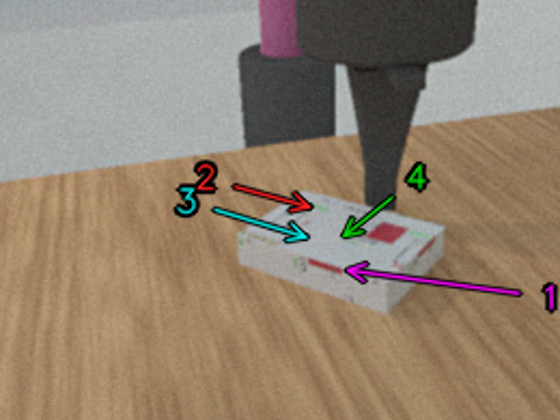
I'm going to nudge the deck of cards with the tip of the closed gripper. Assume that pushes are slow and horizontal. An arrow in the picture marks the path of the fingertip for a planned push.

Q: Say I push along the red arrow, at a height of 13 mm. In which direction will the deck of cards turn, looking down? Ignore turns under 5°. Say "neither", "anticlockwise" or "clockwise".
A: clockwise
